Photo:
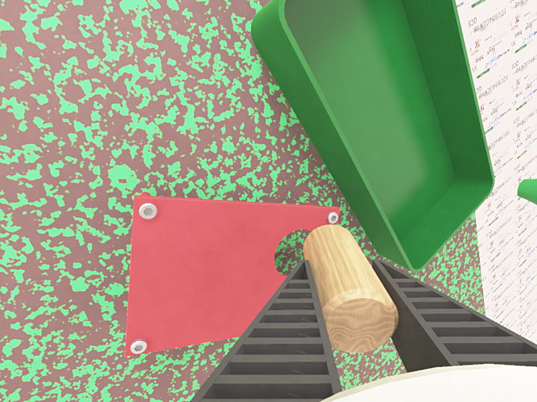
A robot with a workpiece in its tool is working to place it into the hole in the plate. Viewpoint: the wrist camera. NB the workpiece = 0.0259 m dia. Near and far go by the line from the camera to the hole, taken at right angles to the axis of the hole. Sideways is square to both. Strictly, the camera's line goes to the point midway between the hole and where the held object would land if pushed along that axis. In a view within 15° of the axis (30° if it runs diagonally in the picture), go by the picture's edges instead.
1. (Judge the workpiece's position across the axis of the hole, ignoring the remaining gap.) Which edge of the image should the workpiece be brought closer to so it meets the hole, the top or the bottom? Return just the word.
bottom
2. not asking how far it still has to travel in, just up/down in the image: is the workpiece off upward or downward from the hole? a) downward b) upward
b
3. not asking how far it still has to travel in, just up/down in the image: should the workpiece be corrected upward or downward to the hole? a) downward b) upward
a
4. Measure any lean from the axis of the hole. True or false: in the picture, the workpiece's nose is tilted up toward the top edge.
True
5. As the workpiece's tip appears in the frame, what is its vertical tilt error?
Tip tilted up
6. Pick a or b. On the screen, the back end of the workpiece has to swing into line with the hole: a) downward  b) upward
b
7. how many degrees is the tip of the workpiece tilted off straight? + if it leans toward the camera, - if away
-19°
